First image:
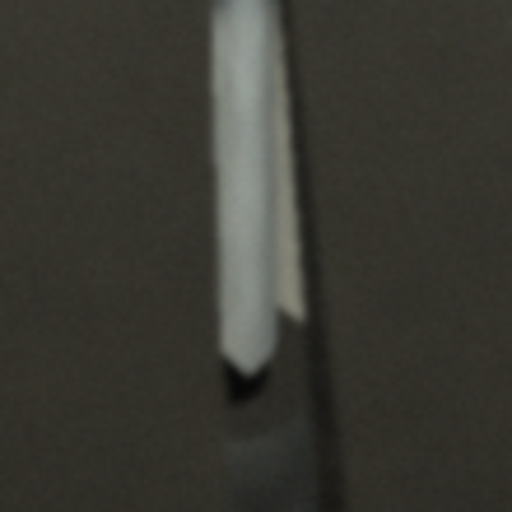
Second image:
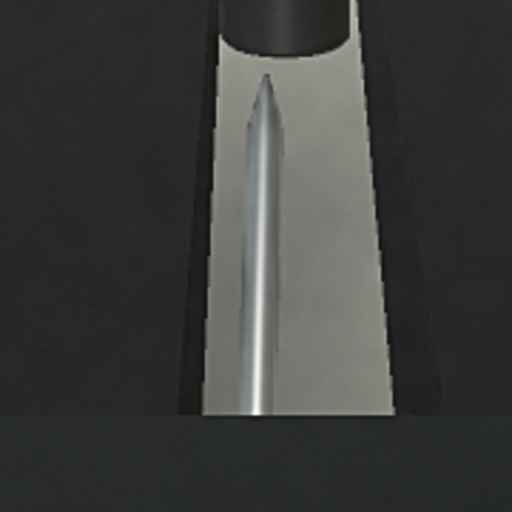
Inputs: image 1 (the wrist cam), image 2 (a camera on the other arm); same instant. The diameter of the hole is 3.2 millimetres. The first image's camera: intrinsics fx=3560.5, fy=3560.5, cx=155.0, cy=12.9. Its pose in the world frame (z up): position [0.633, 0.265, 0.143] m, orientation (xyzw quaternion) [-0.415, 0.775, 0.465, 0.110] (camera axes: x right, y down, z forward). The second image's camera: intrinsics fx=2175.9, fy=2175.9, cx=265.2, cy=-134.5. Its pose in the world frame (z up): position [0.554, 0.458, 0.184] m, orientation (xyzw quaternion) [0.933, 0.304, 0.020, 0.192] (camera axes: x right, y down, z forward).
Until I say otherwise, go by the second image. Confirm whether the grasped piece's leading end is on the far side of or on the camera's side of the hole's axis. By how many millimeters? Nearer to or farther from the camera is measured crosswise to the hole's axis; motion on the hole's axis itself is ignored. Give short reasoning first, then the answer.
The second image: leading end at (266, 74), hole at (285, 40)
The first image: leading end at (249, 370), hole at (234, 368)
Let g be the gap along the axis, d the offset away from the second image's camera, and s the offset to the right in the second image
s ≈ -1.2 mm
In the second image it looks 2.1 mm out along the axis: 0.96 g - 0.29 d = 2.1
In the first image it looks -0.1 mm out along the axis: 0.42 g + 0.71 d + 0.57 s = -0.1
Solving: g = 2.1 mm, d = -0.4 mm
Answer: Camera's side, 0.4 mm

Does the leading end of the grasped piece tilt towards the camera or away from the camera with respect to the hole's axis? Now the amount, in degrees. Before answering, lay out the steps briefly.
Leading end at (266, 74)
20 mm back along its center line: (258, 371)
If it were straight, that would be at (266, 368)
The difference has a component of 3.8 px towards the camera
At about 6.68 px/mm, that's 3.8 / 6.68 = 0.6 mm
Its rear end leans asin(0.6 / 20) = 2° that way, so its leading end points away from the camera
Answer: Away, 2 degrees

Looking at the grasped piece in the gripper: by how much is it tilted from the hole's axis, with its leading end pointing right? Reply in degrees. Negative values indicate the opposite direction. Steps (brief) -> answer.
Leading end at (266, 74)
20 mm back along its center line: (258, 371)
If it were straight, that would be at (266, 368)
The difference has a component of 7.9 px left
At about 15.37 px/mm, that's 7.9 / 15.37 = 0.5 mm
Its rear end leans asin(0.5 / 20) = 1° that way, so its leading end points right
Answer: +1
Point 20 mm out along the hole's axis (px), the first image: (229, 170)
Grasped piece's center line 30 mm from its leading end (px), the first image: (245, 75)
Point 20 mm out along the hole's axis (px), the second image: (284, 335)
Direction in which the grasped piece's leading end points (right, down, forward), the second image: [0.03, -0.98, -0.18]
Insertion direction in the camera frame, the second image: [0.00, -0.98, -0.21]
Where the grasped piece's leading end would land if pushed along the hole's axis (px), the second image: (266, 42)
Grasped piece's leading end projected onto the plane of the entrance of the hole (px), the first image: (249, 388)
